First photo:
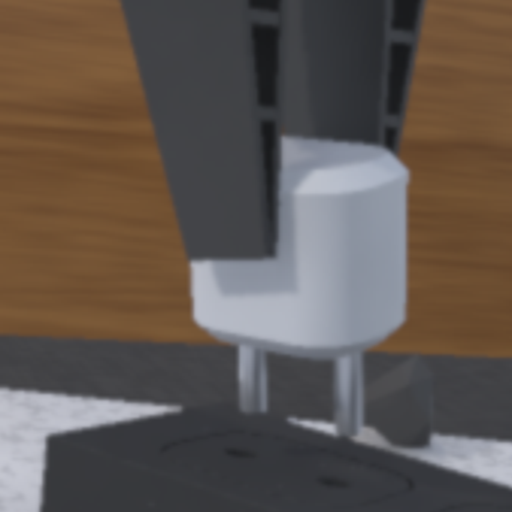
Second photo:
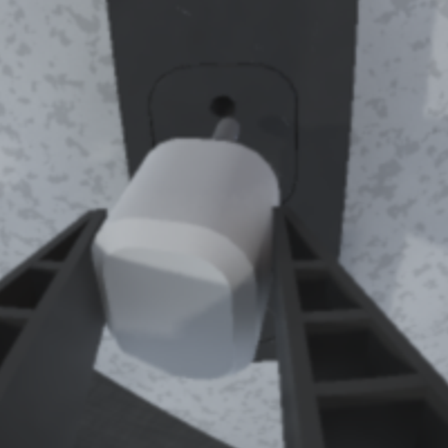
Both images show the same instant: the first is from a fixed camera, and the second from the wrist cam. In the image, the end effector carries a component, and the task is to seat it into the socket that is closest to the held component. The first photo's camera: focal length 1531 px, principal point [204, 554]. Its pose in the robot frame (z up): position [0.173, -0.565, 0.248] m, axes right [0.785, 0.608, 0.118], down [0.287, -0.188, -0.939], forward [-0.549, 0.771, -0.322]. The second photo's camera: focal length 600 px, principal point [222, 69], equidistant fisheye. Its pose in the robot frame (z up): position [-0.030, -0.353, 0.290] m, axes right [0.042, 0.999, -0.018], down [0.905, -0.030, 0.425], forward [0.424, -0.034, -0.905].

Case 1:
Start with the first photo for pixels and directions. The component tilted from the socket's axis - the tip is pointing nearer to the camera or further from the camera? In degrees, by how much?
8 degrees further

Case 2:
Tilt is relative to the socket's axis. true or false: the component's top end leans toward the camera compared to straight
true

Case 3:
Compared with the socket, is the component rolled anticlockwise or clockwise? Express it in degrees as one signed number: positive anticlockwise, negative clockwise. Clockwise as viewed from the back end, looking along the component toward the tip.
0

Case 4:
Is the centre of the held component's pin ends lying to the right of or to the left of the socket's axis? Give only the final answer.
right

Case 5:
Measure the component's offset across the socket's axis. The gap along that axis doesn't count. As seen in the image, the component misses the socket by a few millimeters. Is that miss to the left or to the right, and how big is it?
To the right, 1.1 mm

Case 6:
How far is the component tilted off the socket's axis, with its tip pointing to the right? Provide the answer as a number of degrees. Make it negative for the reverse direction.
9

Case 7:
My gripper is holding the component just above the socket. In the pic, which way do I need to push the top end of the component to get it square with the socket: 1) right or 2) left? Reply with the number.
1

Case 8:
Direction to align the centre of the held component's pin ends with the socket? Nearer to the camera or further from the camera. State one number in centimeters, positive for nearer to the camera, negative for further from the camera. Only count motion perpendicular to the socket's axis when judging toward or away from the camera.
0.09
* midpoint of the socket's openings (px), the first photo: [287, 467]
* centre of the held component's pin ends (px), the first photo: [300, 422]
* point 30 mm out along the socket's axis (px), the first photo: [312, 287]
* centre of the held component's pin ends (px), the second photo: [231, 167]
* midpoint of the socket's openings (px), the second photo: [224, 146]
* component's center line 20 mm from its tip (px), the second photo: [208, 225]
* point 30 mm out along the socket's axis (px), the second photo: [222, 237]
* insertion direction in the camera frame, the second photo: [0.02, -0.43, 0.90]
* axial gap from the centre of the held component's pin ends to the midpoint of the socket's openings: 0.76 cm
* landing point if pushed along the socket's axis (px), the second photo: [231, 147]
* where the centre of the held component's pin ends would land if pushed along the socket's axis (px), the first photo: [294, 466]

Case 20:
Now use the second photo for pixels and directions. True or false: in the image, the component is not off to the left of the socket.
True
